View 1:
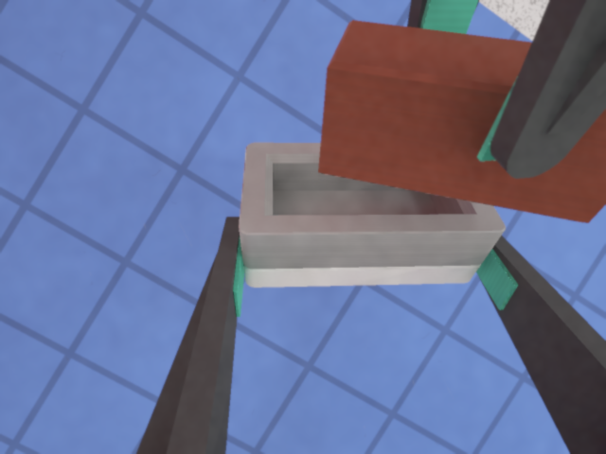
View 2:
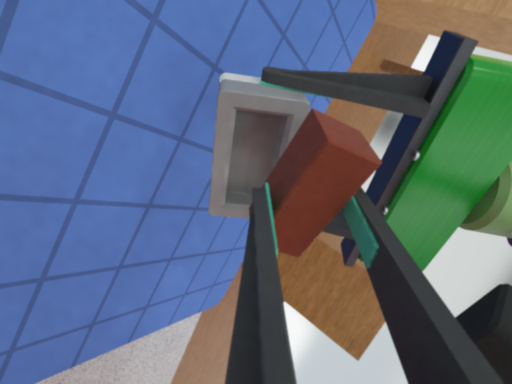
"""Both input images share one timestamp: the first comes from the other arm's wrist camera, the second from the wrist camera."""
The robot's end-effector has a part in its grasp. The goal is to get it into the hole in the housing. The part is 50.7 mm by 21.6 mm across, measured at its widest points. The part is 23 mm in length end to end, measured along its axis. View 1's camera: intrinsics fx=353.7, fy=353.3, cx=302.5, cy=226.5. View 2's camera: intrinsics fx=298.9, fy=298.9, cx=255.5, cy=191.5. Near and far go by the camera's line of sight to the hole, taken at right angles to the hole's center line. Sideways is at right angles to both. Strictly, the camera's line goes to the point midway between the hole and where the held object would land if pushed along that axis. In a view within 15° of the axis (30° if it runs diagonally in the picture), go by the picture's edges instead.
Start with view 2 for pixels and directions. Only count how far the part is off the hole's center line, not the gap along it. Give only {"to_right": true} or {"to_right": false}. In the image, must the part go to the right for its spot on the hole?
{"to_right": false}
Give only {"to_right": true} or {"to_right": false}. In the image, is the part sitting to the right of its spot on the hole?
{"to_right": true}
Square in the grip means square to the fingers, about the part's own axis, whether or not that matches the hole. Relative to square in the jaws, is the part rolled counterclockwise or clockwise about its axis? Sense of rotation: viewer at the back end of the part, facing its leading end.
clockwise
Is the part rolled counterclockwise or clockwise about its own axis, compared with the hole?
clockwise
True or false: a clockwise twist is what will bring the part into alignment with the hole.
False
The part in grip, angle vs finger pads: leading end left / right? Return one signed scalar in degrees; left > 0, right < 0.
+0.8
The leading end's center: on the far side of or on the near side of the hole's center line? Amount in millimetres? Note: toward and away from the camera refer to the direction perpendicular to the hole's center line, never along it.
5 mm to the near side
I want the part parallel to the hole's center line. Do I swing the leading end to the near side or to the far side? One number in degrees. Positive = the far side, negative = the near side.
+1.0
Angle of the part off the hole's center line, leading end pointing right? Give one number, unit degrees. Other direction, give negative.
-0.4
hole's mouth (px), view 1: [364, 181]
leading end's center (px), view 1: [443, 166]
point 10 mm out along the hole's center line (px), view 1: [371, 152]
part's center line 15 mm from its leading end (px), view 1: [470, 101]
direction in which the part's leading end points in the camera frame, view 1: [-0.03, 0.67, 0.74]
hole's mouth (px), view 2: [253, 166]
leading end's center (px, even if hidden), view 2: [299, 171]
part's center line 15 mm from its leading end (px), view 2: [306, 194]
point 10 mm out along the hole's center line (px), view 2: [254, 178]
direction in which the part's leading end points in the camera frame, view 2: [-0.07, -0.63, 0.77]
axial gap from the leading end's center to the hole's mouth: 18 mm
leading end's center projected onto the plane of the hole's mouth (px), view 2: [292, 149]
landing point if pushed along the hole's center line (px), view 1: [419, 223]
